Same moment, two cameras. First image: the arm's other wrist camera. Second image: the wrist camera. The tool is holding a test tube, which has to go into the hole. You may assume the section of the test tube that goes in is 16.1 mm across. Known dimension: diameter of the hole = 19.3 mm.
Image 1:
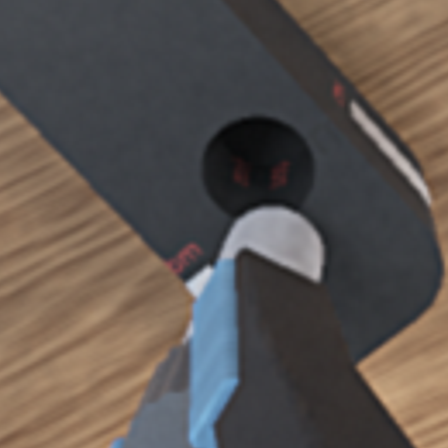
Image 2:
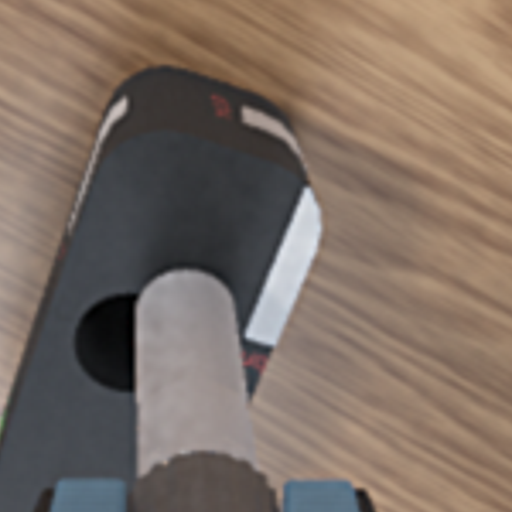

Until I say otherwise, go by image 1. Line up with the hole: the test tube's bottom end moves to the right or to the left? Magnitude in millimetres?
4.2 mm left
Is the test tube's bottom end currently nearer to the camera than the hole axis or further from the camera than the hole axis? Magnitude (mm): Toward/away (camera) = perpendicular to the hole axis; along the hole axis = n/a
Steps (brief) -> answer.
Image 1: tip at (275, 251), hole at (258, 170)
Image 2: tip at (185, 310), hole at (129, 343)
Let g be the gap along the axis, d the offset away from image 1's camera, and s the offset to the right in image 1
s ≈ 4.2 mm
In image 1 it looks 12.9 mm out along the axis: 0.34 g + 0.94 d - 0.03 s = 12.9
In image 2 it looks -6.0 mm out along the axis: 0.45 g - 0.42 d - 0.79 s = -6.0
Solving: g = 5.2 mm, d = 12.0 mm
So: 12.0 mm further
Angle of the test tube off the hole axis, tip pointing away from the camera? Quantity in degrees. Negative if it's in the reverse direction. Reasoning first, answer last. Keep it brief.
Tip at (275, 251)
10 mm back along its center line: (267, 274)
If it were straight, that would be at (273, 276)
The difference has a component of 0.5 px nearer to the camera
At about 5.75 px/mm, that's 0.5 / 5.75 = 0.1 mm
Its back end leans asin(0.1 / 10) = 1° that way, so its tip points further from the camera
So: 1
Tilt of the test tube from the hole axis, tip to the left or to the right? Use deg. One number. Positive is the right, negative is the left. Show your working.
Tip at (275, 251)
10 mm back along its center line: (267, 274)
If it were straight, that would be at (273, 276)
The difference has a component of 5.9 px to the left
At about 6.3 px/mm, that's 5.9 / 6.3 = 0.9 mm
Its back end leans asin(0.9 / 10) = 5° that way, so its tip points to the right
So: 5
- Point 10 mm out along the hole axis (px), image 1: (255, 191)
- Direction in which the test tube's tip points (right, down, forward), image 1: [0.17, -0.29, 0.94]
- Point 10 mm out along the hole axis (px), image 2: (128, 371)
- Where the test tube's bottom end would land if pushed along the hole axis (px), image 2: (184, 297)
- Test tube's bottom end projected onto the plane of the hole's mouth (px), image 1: (275, 239)
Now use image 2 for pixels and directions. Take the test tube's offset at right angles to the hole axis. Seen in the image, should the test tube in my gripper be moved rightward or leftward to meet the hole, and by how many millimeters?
Leftward, 9.1 mm
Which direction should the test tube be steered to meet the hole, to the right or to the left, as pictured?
It should be steered to the left.
